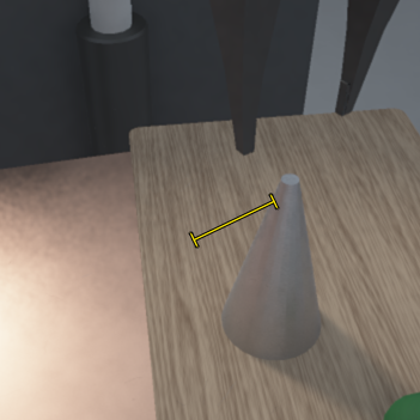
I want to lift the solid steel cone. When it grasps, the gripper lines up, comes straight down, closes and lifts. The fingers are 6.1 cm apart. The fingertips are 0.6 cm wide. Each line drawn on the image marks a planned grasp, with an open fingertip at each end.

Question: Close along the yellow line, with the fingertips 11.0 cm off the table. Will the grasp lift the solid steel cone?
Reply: No.
